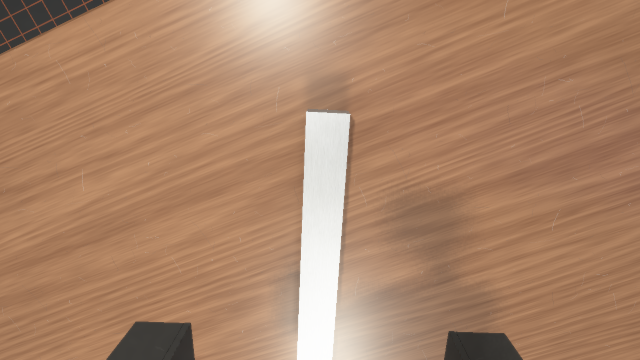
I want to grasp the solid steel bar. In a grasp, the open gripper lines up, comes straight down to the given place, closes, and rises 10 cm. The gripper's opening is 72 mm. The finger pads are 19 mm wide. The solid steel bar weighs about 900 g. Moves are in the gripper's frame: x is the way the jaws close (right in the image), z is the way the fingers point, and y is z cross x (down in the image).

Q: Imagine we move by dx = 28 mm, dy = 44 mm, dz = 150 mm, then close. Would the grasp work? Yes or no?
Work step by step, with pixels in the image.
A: Open fingertips: (311, 244) and (407, 247)
Their height above the table: 7 mm
Way in: a finger hits the solid steel bar at (301, 242).
Answer: No

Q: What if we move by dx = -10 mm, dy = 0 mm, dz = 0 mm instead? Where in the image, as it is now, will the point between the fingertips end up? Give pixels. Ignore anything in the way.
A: (282, 350)

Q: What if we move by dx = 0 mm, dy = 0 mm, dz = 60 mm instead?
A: (321, 251)
